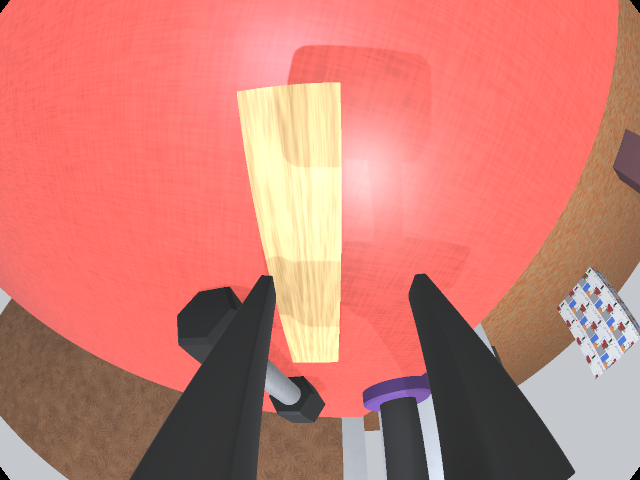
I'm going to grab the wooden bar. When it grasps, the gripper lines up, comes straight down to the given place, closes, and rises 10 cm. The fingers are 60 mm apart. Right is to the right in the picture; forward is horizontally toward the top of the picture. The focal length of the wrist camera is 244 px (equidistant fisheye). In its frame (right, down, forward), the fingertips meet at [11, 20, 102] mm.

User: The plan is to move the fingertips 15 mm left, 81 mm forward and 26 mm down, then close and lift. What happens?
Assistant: It's held firmly, and lifts cleanly.

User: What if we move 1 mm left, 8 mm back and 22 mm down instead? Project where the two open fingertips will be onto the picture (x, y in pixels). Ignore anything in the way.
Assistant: [280, 265] and [395, 264]

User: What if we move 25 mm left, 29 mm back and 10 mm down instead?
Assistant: [240, 307] and [349, 310]

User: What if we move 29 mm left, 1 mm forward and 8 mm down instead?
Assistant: [216, 269] and [344, 271]

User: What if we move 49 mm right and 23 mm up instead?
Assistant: [399, 329] and [515, 312]

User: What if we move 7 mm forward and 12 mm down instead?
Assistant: [276, 256] and [407, 255]

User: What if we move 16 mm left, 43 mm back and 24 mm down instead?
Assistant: [263, 305] and [359, 306]

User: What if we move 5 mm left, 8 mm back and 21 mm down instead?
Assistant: [272, 267] and [387, 266]
